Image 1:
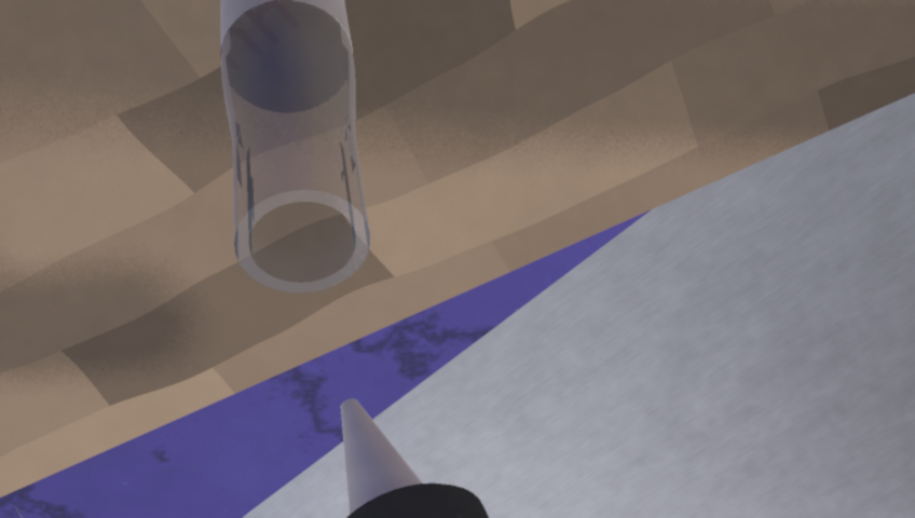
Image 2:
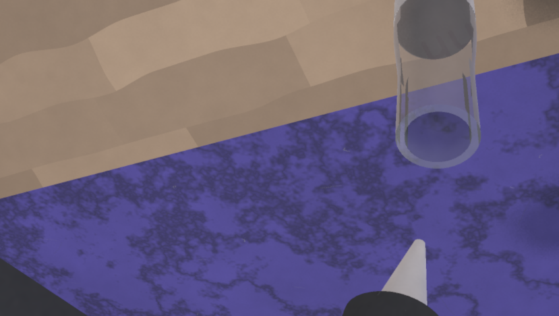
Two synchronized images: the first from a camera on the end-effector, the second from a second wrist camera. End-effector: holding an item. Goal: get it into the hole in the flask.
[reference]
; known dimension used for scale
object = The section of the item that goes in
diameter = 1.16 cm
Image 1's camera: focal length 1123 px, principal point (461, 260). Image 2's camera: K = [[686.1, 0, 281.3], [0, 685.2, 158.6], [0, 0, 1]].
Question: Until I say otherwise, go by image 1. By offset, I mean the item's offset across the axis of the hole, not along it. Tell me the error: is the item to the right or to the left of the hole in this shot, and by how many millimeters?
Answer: To the right, 4.2 millimeters

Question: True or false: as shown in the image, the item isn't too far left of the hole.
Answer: True

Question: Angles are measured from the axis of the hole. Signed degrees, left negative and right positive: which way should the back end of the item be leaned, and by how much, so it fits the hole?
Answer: -12°

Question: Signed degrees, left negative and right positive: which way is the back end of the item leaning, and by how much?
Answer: +12°

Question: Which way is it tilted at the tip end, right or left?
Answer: left

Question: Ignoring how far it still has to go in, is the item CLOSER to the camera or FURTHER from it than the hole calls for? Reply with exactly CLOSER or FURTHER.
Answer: CLOSER

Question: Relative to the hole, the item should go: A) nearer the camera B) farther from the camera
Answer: B

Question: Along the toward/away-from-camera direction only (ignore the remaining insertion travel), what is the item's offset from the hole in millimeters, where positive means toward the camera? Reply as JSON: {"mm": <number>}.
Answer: {"mm": 1.1}
